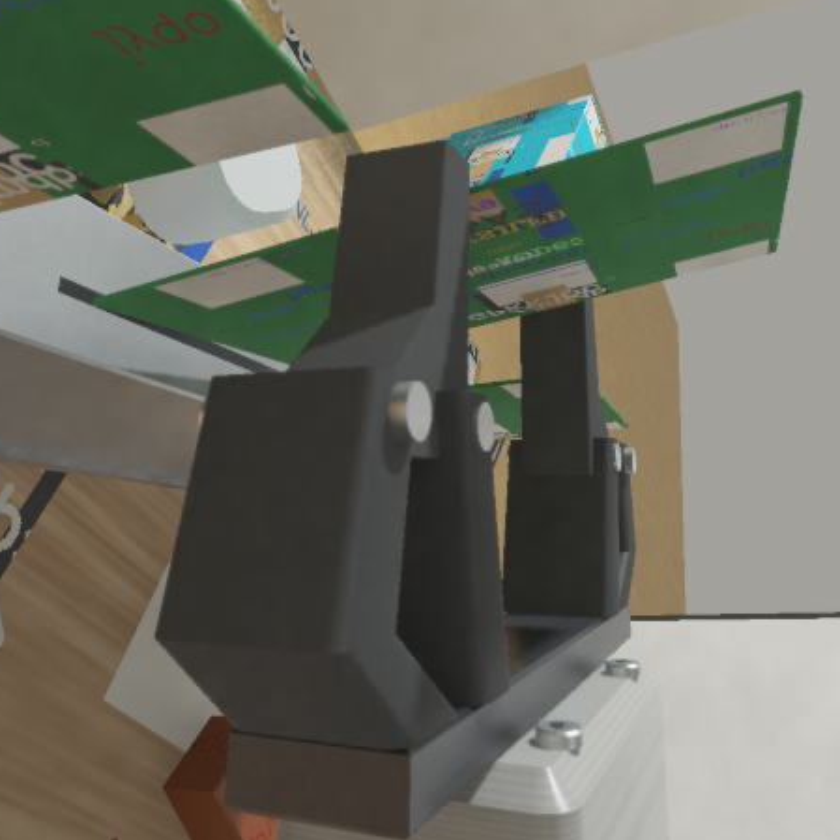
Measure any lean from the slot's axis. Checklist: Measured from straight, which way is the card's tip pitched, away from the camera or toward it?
The tip is pitched 4° toward the camera.

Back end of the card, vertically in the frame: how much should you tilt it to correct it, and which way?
6°, down

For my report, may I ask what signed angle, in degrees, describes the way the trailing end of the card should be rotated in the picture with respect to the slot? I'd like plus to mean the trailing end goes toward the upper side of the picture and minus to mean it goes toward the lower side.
-6°

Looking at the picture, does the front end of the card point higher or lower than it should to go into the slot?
lower

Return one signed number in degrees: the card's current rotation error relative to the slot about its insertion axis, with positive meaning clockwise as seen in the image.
-6

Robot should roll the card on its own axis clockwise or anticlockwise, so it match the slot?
clockwise
